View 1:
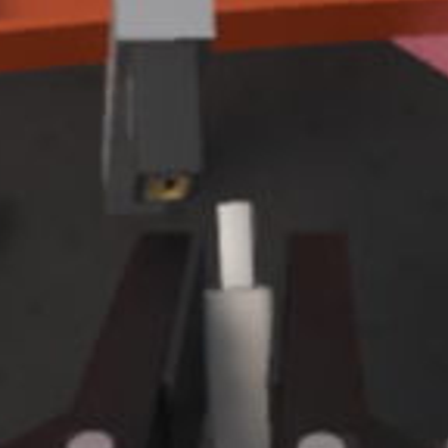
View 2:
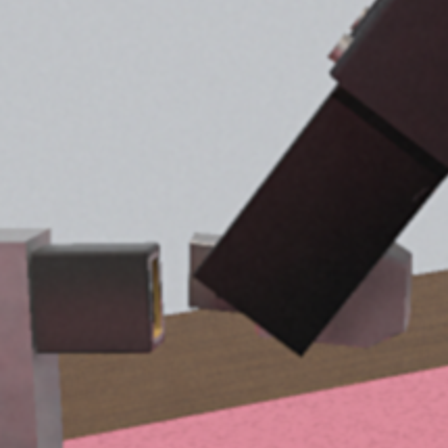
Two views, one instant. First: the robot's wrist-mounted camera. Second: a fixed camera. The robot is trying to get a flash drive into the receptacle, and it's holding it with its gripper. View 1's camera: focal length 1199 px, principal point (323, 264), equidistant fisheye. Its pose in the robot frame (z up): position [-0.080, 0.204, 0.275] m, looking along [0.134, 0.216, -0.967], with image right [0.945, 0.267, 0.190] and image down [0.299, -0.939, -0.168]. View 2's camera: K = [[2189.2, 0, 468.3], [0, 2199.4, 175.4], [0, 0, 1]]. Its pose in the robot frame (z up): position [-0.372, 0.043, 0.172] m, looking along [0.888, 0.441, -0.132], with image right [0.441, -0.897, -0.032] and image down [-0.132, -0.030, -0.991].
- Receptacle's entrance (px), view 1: (166, 188)
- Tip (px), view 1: (237, 206)
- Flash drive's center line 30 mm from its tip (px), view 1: (247, 417)
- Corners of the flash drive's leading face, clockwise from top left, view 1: (217, 203), (250, 201), (255, 209), (225, 211)
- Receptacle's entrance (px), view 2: (156, 297)
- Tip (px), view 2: (190, 270)
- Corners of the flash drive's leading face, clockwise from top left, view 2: (194, 231), (193, 298), (187, 308), (188, 241)
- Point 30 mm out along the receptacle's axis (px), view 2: (338, 295)
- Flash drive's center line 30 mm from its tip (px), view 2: (368, 288)
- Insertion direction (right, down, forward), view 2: [-0.99, 0.02, 0.11]
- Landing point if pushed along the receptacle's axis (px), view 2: (169, 270)
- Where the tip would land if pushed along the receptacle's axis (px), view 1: (235, 182)
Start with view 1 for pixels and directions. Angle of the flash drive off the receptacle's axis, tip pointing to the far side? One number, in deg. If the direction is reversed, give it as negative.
-7
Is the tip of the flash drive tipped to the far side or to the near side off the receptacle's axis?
Near side
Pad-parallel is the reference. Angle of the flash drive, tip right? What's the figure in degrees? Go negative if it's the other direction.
-3
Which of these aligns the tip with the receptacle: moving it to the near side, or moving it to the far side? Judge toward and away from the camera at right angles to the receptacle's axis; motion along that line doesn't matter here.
Far side
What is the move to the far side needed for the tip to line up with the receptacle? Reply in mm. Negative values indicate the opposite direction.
1.6
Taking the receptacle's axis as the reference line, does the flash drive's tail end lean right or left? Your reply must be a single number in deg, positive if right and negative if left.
-1
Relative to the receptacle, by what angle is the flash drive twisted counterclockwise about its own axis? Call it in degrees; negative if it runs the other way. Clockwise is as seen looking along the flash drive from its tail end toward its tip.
12
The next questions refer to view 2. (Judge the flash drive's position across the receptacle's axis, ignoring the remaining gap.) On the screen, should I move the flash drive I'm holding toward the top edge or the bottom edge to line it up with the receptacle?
bottom
